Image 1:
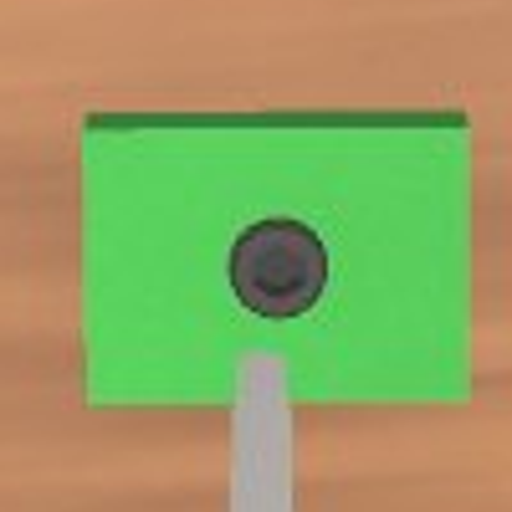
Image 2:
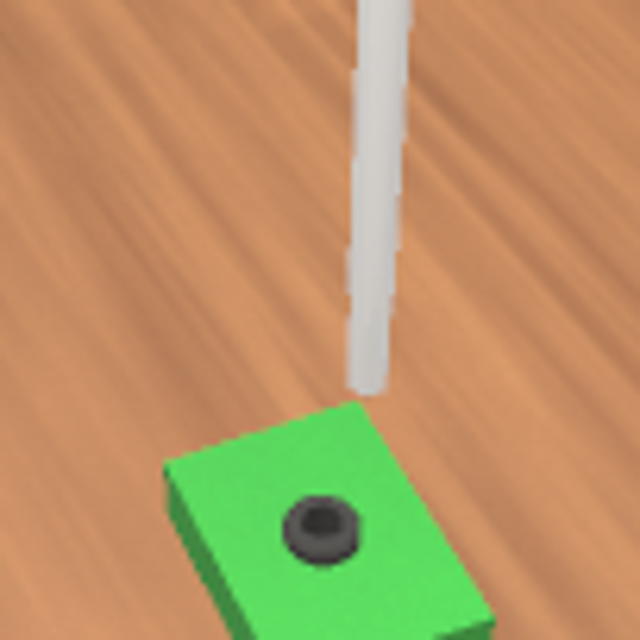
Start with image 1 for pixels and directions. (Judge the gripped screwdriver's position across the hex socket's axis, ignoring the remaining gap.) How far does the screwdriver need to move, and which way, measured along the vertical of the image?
2.9 mm toward the top

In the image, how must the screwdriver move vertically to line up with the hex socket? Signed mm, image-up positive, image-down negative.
+2.9 mm

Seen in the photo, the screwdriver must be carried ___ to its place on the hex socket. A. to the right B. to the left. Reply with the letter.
A

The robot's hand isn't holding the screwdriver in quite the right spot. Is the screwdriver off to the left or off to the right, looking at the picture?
It's off to the left.
